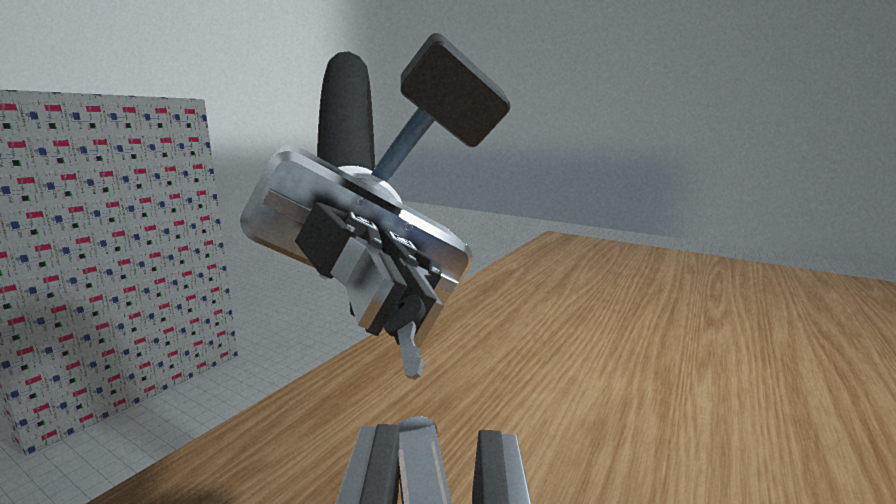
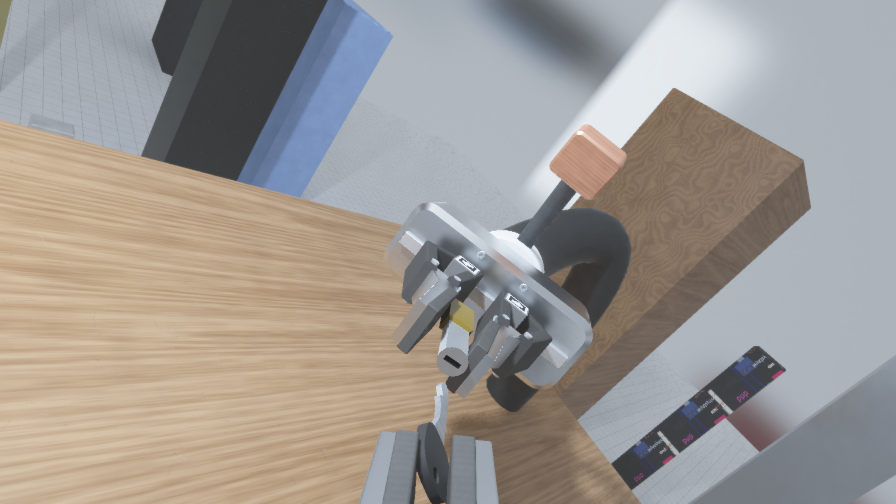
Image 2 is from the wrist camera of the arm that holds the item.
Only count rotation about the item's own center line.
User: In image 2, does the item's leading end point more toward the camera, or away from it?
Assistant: away
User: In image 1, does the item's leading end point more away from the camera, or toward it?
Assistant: toward
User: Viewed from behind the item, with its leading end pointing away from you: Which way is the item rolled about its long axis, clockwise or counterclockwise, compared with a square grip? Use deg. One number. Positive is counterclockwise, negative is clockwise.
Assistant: 25
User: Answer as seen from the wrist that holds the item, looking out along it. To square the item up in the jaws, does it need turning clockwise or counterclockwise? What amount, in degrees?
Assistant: clockwise, 25 degrees
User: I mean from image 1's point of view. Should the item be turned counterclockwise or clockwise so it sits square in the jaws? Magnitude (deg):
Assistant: counterclockwise, 25 degrees
